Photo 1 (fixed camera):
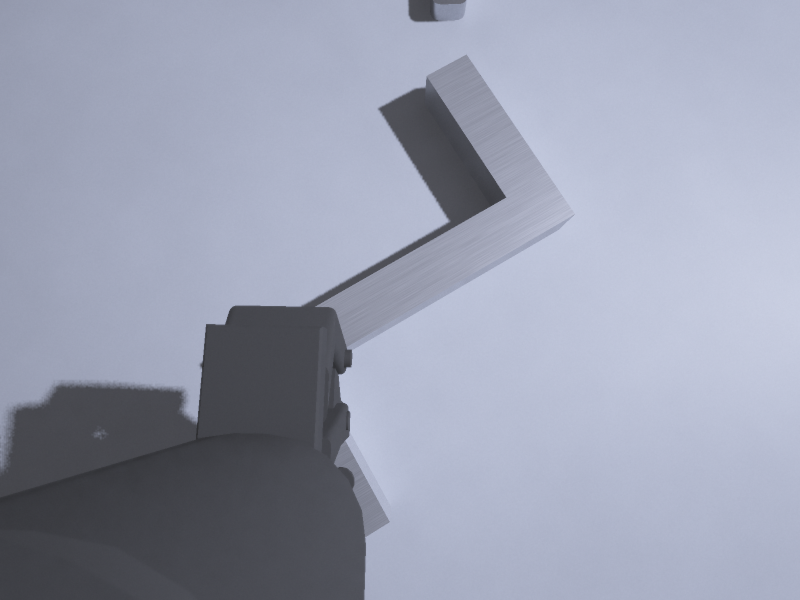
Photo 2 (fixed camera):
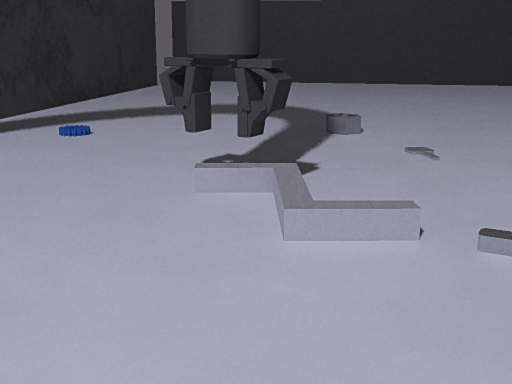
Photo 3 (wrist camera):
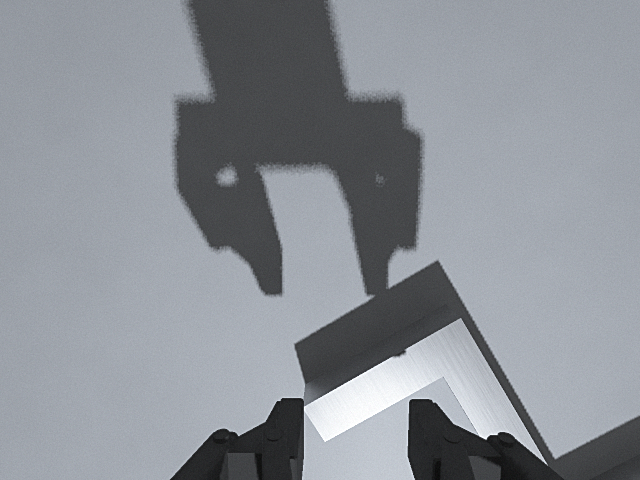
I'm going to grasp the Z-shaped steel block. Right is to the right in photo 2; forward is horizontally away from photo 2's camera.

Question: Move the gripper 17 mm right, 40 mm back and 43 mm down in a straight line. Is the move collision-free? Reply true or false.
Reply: false
